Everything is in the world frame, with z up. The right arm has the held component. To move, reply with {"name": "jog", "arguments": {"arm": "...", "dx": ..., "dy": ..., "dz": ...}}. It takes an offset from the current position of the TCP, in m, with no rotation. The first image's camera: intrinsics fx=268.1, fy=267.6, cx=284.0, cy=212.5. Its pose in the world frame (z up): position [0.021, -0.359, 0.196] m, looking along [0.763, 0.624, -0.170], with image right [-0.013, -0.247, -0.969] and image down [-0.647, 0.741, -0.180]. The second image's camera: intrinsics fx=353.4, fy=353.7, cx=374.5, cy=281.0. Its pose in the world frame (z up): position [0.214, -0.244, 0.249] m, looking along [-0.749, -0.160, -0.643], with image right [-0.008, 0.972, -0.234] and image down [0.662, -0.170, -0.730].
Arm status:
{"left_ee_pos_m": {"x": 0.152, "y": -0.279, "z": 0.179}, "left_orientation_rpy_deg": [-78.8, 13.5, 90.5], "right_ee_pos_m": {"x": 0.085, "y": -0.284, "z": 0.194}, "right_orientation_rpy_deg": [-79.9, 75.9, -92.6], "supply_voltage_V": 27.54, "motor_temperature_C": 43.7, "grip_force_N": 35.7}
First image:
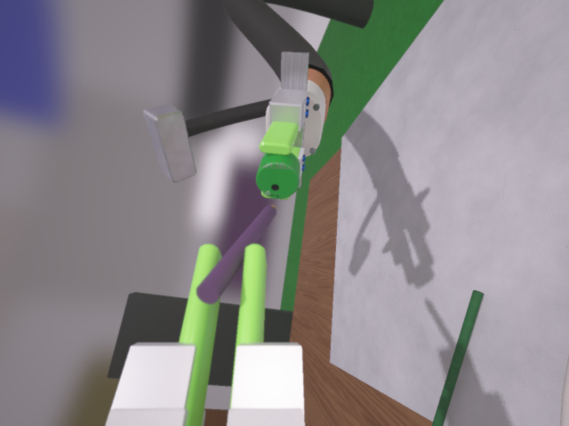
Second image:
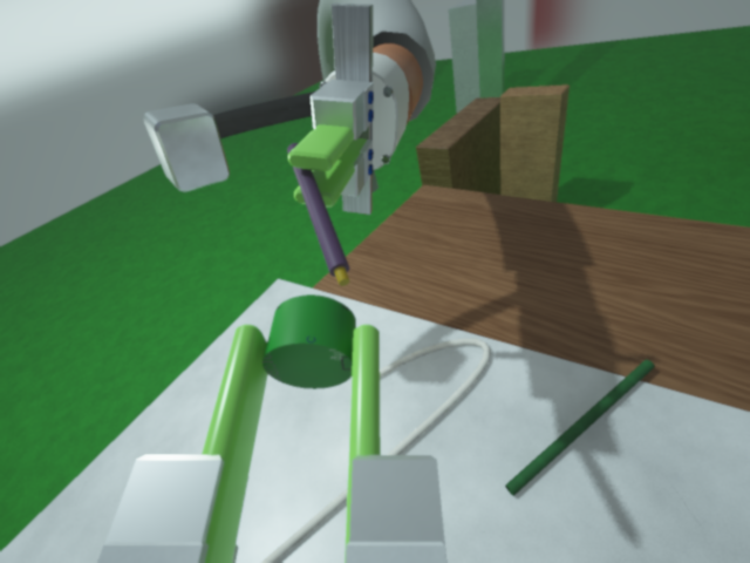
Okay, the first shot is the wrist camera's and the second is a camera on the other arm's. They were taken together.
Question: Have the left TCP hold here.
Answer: {"name": "jog", "arguments": {"arm": "left", "dx": 0.000, "dy": 0.000, "dz": 0.000}}
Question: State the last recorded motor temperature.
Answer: 43.7 C
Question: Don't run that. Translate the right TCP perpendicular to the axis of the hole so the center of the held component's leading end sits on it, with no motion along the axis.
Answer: {"name": "jog", "arguments": {"arm": "right", "dx": 0.000, "dy": -0.004, "dz": 0.001}}
